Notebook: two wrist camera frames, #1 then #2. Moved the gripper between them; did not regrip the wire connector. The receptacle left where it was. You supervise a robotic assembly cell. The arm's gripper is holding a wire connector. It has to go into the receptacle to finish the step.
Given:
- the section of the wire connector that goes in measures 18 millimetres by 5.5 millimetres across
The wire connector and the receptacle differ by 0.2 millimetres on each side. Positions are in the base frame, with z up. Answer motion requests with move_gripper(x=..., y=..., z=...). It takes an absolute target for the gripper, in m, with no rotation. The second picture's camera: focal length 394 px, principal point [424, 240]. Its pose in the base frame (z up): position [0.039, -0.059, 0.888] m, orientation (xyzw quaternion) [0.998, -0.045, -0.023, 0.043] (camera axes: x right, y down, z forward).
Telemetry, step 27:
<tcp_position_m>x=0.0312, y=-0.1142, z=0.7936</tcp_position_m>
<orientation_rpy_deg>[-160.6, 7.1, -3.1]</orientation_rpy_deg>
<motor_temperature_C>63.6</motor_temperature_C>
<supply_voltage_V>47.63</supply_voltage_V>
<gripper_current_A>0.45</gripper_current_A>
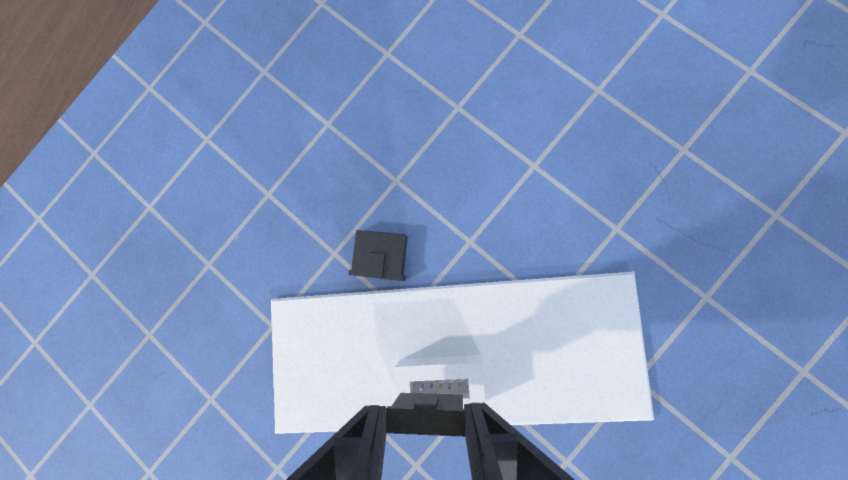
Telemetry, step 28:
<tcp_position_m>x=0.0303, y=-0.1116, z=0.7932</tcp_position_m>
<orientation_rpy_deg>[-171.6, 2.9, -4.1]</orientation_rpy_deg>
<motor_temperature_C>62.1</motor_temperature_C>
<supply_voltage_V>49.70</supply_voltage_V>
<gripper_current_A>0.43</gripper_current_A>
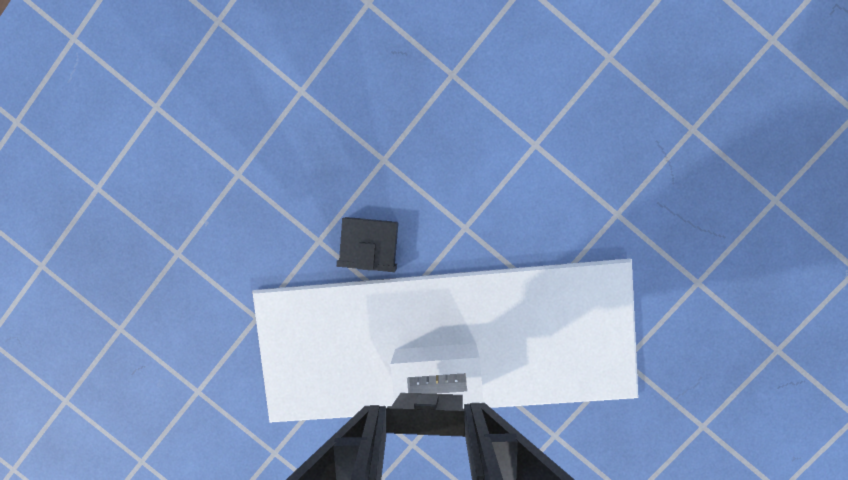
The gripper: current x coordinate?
0.0303

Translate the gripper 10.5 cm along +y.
move_gripper(x=0.0303, y=-0.0066, z=0.7932)

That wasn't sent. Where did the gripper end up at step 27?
x=0.0312, y=-0.1142, z=0.7936
